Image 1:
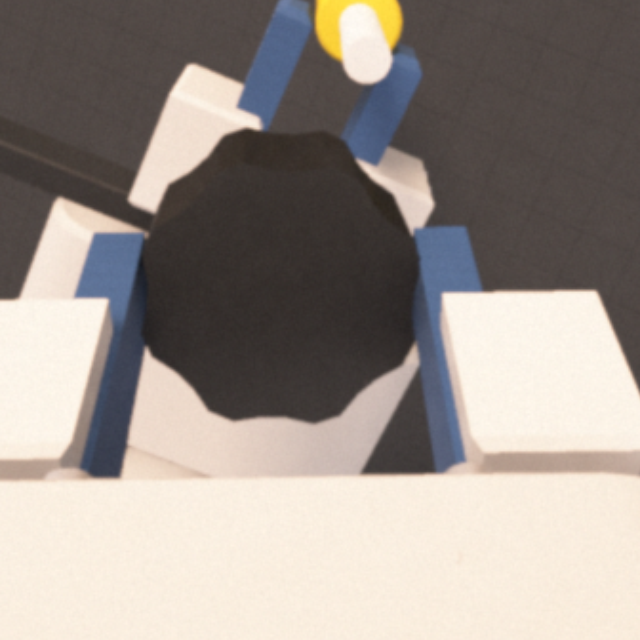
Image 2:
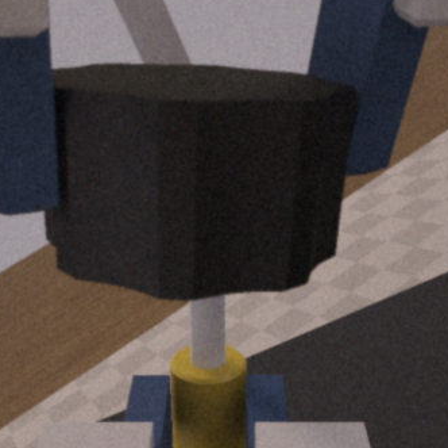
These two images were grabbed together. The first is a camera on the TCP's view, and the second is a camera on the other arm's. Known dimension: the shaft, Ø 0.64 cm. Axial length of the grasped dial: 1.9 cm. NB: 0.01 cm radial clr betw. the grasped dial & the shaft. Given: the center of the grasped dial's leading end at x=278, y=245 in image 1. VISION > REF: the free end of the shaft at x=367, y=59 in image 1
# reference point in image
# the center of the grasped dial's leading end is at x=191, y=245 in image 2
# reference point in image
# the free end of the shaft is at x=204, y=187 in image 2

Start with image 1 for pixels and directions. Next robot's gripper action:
Swing the grasped dial's tail end 4° left, pivoting on its leading end. Shift the grasped dial 12 mm right and 26 mm to the near side. Then slide it straight on.
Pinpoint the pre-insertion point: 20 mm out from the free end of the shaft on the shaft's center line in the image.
x=374, y=91
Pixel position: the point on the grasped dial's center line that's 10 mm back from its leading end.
x=279, y=271
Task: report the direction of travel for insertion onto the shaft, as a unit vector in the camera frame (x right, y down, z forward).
[0.03, -0.31, 0.95]
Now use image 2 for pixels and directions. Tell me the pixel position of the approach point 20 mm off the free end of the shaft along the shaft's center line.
x=202, y=54
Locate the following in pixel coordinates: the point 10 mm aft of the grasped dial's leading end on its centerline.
x=193, y=163
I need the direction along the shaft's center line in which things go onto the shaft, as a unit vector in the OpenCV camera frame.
[0.00, 0.87, 0.49]
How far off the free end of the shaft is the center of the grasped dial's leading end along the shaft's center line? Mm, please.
2 mm
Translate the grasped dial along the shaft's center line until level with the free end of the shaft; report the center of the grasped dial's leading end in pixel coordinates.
x=191, y=257
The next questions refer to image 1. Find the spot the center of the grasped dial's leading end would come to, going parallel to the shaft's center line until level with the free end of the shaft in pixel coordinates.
x=278, y=241
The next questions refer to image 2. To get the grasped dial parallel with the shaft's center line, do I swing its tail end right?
No
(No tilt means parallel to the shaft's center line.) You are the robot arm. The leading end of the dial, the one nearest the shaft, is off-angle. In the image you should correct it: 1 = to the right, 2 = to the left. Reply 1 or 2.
1
